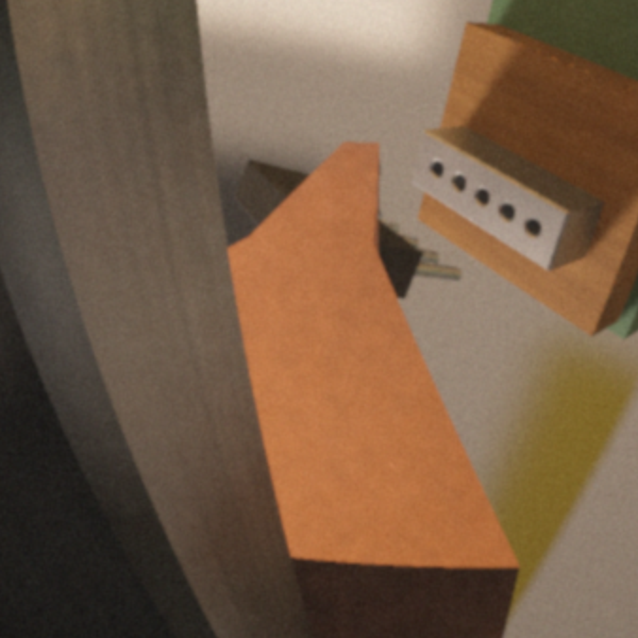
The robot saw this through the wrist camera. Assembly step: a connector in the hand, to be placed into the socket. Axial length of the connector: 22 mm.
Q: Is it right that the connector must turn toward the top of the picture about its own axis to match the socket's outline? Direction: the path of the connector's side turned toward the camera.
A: no

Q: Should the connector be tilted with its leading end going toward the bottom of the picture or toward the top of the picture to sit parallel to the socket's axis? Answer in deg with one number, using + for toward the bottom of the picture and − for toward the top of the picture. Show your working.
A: Leading end at (414, 243)
10 mm back along its center line: (355, 231)
If it were straight, that would be at (358, 257)
The difference has a component of 25.8 px toward the top of the picture
At about 7.67 px/mm, that's 25.8 / 7.67 = 3.4 mm
Its back end leans asin(3.4 / 10) = 20° that way, so its leading end points toward the bottom of the picture
Final answer: -20

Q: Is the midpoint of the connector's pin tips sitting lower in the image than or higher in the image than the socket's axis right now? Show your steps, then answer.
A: Leading end at (414, 243), socket at (482, 196)
Gap along the axis ≈ 14.2 mm
Pushed straight in, it lands at (480, 226)
Its miss has a component of 28.0 px toward the bottom of the picture
Scale that way ≈ 6.53 px/mm
Offset = 28.0 / 6.53 = 4.3 mm
Final answer: lower

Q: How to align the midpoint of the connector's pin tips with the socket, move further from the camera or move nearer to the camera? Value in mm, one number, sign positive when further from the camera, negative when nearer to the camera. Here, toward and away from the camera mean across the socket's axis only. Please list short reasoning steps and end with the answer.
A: Leading end at (414, 243), socket at (482, 196)
Gap along the axis ≈ 14.2 mm
Pushed straight in, it lands at (480, 226)
Its miss has a component of 8.4 px further from the camera
Scale that way ≈ 4.87 px/mm
Offset = 8.4 / 4.87 = 1.7 mm
Final answer: -1.7

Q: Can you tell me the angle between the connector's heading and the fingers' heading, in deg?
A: 62 degrees

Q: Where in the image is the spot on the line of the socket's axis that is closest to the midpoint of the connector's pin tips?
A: (415, 211)

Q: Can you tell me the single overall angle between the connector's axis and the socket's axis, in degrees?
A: 20 degrees
